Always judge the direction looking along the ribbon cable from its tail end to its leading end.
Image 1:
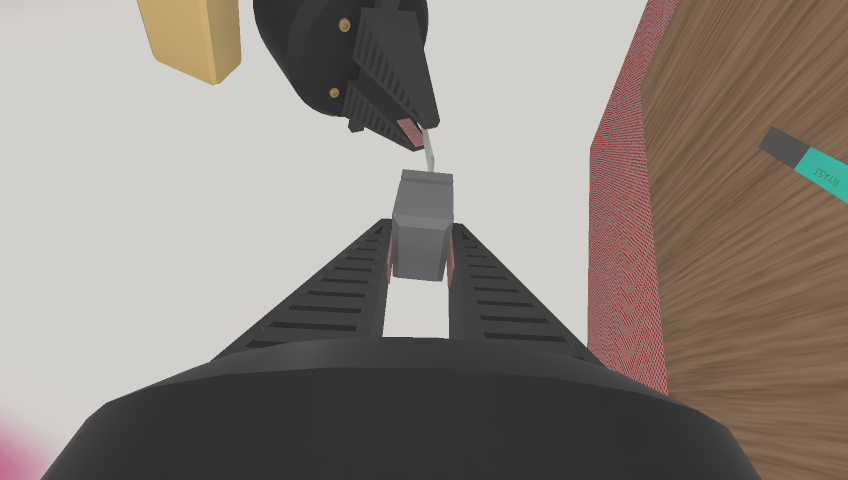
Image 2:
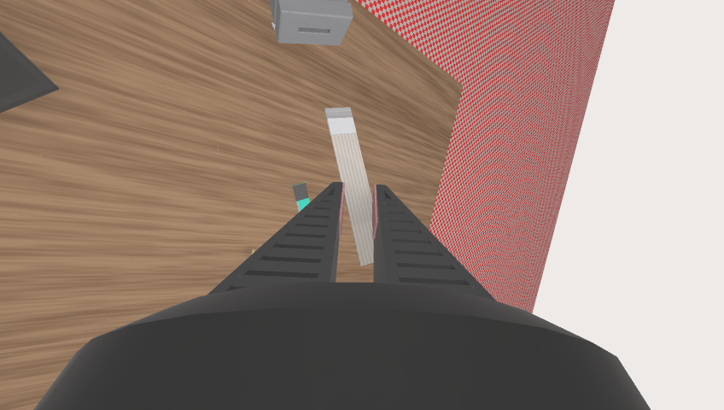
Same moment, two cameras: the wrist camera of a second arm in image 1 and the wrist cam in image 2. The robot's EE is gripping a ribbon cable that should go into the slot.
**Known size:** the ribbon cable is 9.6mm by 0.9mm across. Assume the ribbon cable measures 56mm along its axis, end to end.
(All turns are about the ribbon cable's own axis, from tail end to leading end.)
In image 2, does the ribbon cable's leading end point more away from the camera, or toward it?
Away
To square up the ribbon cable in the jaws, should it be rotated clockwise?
No
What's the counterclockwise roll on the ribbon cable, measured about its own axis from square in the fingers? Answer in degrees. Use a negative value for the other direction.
-17
